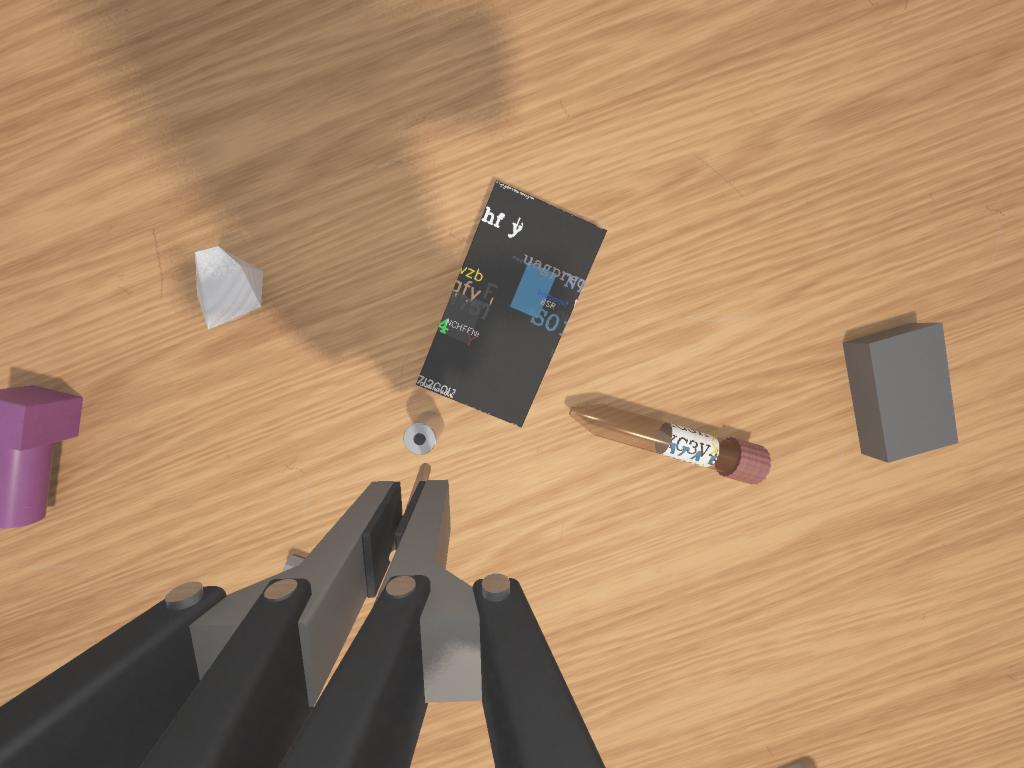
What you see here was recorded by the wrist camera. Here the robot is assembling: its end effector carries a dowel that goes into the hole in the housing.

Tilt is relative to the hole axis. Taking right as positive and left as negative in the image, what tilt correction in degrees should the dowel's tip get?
5°
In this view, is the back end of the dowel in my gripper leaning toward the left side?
No
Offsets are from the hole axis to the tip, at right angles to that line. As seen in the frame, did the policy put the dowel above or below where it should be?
Below
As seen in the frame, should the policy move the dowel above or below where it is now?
Above
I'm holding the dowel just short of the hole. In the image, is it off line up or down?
down
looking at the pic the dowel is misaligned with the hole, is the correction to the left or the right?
to the left
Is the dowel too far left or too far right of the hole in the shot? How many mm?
Right, 4 mm
